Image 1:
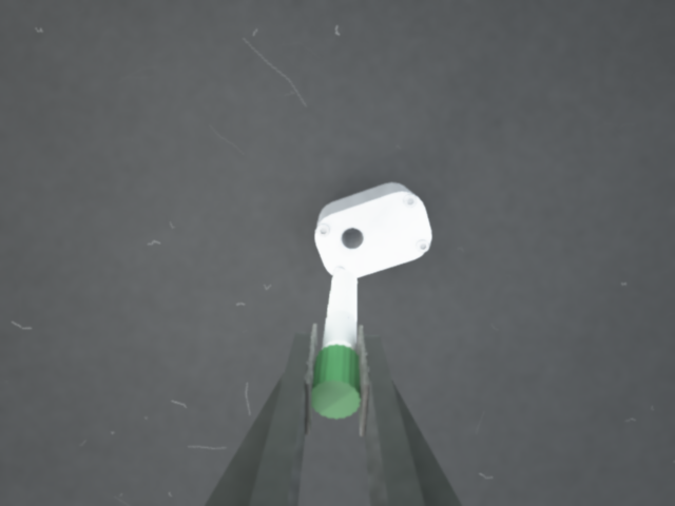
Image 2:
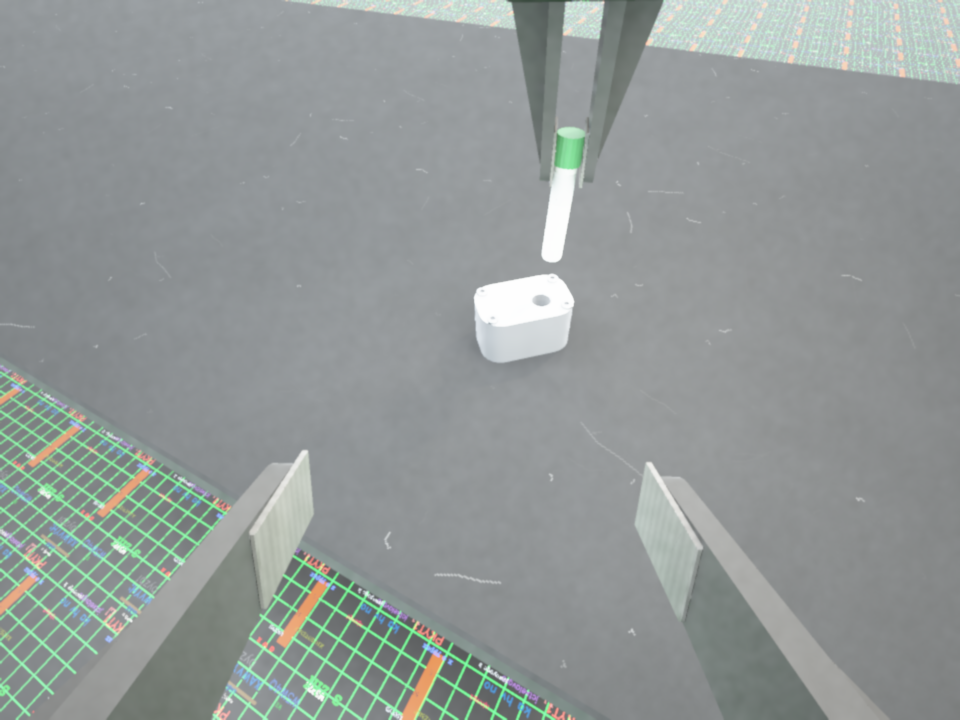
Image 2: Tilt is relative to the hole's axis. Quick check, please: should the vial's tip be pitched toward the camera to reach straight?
No

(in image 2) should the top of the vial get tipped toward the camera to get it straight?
yes

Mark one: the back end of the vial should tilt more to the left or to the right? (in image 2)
left

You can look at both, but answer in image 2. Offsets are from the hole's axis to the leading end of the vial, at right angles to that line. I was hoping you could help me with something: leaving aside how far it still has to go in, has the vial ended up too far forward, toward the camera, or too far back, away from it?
back

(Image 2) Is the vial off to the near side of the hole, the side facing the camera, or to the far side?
far

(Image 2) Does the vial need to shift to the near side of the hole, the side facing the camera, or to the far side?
near

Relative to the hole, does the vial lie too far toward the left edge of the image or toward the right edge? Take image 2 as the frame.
It lies too far toward the right edge.

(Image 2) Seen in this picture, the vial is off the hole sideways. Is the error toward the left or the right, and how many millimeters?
Toward the right, 3.2 mm
